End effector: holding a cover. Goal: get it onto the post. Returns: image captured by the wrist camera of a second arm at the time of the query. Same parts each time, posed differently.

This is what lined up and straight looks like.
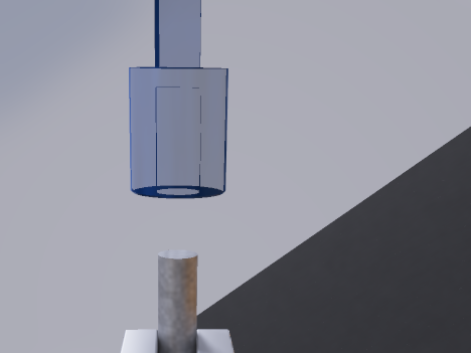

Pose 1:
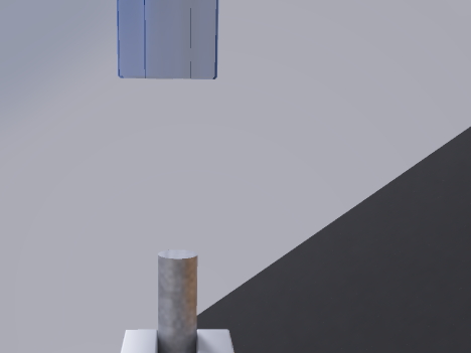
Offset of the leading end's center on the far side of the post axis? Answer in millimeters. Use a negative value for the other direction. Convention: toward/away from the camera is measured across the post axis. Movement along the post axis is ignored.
0

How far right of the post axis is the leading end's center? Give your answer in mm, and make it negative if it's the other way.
-2

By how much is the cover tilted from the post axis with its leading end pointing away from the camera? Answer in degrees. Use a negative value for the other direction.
0

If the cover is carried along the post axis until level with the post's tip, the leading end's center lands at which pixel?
(167, 253)

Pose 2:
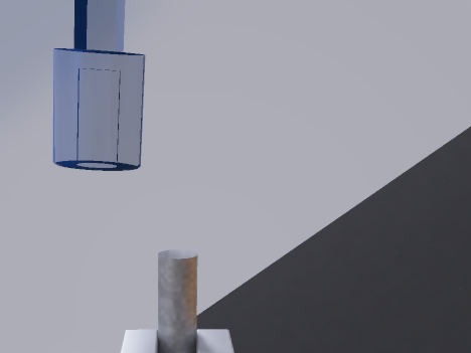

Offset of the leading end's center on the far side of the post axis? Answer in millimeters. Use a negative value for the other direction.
+12

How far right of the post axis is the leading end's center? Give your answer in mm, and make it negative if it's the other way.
-12

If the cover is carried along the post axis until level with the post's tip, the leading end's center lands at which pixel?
(99, 237)

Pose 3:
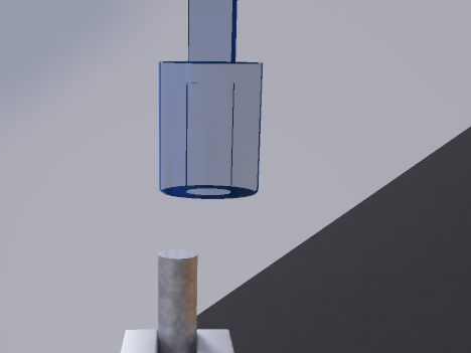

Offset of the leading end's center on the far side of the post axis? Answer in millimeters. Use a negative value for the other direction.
-4

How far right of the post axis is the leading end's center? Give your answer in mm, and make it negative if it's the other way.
+4

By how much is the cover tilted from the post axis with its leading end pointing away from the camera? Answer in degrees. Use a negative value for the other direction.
0

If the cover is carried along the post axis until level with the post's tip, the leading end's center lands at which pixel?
(207, 261)

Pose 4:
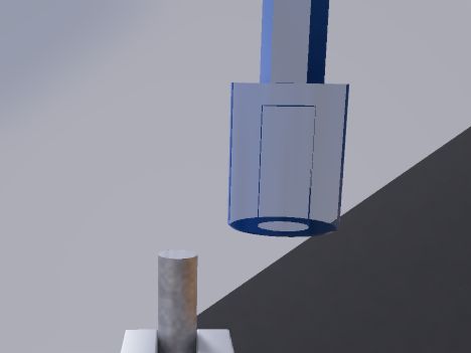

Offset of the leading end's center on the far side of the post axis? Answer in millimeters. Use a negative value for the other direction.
-16

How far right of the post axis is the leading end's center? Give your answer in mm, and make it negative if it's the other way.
+14

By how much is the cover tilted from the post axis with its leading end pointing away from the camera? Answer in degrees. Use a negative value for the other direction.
0

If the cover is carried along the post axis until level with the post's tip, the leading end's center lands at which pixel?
(280, 284)

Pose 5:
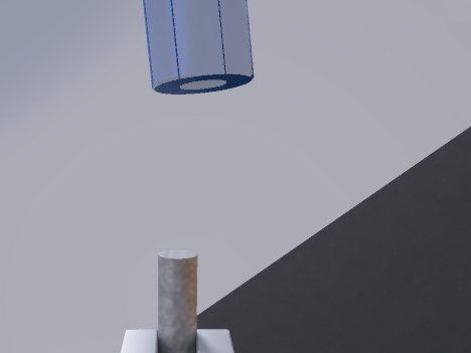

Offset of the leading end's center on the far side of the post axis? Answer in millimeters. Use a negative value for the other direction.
-4

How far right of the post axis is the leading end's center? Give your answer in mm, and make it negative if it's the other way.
+3

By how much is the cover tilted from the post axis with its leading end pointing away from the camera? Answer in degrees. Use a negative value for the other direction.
-10

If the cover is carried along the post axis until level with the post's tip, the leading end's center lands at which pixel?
(200, 259)

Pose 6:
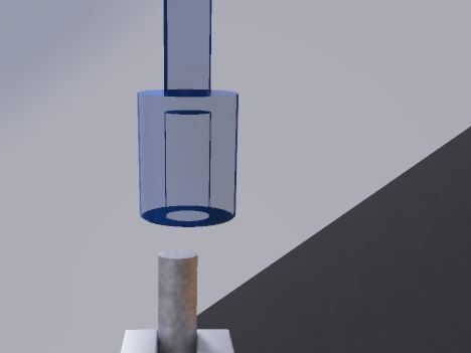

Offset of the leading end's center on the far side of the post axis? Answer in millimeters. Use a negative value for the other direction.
-2

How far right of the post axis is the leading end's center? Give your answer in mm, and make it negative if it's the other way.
+1

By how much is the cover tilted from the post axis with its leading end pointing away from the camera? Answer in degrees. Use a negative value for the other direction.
+3

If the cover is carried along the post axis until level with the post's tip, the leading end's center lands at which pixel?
(187, 256)

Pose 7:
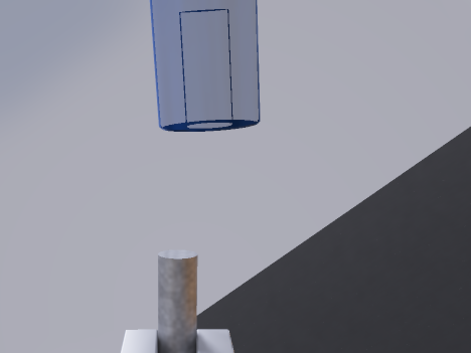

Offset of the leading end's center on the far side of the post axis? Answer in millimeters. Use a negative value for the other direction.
-4

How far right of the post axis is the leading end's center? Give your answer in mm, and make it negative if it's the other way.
+4

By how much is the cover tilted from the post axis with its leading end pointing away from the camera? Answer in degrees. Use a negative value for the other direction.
+3

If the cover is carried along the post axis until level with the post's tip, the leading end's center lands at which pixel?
(207, 260)
